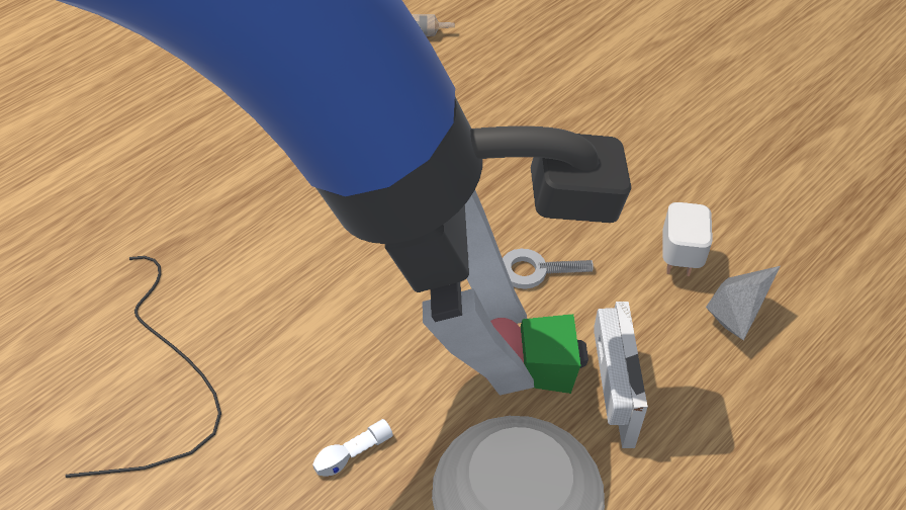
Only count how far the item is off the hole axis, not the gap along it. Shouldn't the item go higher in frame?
Yes

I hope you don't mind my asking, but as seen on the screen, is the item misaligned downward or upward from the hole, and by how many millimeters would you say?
Downward, 3 mm

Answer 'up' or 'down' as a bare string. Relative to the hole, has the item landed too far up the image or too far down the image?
down

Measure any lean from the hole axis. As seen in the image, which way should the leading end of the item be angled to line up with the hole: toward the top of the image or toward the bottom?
top

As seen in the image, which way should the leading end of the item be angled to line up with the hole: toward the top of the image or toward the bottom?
top

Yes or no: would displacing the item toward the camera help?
Yes

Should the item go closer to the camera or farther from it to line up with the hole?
Closer

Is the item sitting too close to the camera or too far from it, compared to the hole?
Too far

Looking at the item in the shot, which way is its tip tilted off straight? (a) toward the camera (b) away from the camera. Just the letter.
b

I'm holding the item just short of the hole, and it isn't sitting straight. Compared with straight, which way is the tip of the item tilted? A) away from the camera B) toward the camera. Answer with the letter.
A

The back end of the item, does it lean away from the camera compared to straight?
No
